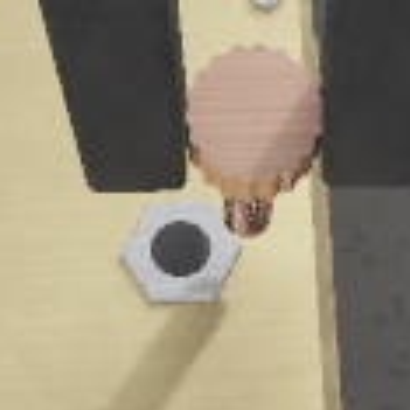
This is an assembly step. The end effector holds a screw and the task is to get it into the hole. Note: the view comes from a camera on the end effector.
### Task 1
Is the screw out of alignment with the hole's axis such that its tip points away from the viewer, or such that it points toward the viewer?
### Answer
away
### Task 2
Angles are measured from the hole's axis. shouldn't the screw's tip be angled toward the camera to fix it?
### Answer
yes
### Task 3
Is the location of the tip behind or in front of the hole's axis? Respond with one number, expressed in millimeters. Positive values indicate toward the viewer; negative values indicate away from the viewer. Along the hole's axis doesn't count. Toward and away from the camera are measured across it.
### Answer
+0.6
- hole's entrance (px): (180, 248)
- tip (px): (247, 214)
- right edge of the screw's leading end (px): (271, 213)
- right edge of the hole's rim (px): (211, 246)
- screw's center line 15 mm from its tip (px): (251, 156)
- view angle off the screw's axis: 23 degrees
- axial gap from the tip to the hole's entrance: 7.3 mm
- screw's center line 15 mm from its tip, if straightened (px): (245, 136)
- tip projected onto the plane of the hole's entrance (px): (248, 248)
